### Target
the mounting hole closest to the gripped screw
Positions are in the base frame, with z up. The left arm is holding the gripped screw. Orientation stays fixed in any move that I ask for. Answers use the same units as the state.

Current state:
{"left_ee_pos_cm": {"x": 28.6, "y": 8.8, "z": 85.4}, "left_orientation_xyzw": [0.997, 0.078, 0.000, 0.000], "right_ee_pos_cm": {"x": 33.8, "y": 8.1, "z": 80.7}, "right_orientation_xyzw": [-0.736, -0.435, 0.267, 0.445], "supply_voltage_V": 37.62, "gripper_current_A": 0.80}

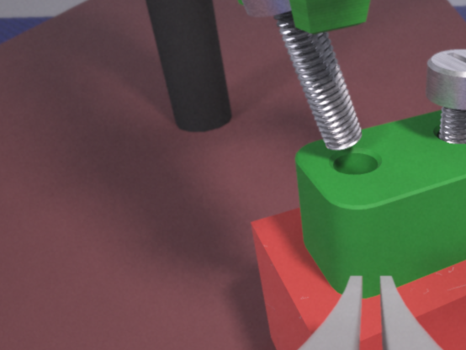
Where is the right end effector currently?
{"x": 33.8, "y": 8.1, "z": 80.7}

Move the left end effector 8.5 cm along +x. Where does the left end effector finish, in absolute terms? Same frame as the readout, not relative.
{"x": 37.1, "y": 8.8, "z": 85.4}

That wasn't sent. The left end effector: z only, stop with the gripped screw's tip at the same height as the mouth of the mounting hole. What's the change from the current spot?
{"x": 0.0, "y": 0.0, "z": -0.5}

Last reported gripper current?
0.80 A
